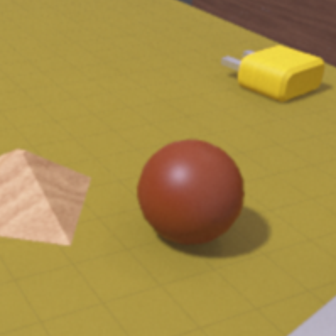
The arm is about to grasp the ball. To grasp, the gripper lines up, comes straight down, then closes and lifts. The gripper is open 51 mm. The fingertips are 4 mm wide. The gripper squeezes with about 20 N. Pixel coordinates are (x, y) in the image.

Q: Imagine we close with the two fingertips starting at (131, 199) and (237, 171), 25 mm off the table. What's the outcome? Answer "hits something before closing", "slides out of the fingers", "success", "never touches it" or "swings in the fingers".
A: success
